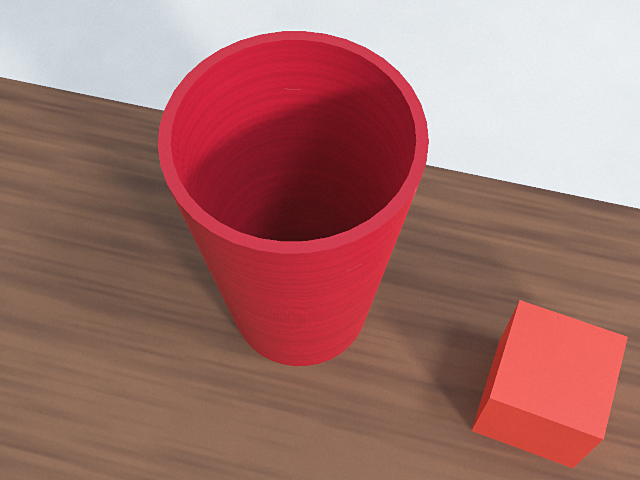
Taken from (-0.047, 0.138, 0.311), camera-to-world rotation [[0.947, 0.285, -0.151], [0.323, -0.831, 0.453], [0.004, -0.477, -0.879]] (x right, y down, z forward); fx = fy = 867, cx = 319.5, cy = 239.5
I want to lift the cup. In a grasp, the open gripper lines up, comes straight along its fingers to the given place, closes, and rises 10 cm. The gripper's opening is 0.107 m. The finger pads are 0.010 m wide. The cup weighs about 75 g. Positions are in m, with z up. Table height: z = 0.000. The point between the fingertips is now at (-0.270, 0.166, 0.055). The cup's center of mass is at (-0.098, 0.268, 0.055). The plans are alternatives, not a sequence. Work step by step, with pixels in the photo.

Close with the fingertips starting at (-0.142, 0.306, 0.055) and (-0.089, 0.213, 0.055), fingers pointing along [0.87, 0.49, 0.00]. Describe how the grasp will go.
Open fingertips: (218, 115) and (264, 395)
Their height above the table: 0.055 m
Way in: clear.
The fingers overlap it by 0.012 m from their tips.
They meet a corner or a slope.
That's too steep for friction to hold.
Answer: It slips out as the fingers close.

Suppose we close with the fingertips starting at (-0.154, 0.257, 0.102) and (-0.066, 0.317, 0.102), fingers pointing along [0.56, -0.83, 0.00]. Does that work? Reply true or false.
Open fingertips: (99, 135) and (446, 61)
Their height above the table: 0.102 m
Way in: clear.
The fingers overlap it by 0.015 m from their tips.
They meet a corner or a slope.
That's too steep for friction to hold.
Answer: false
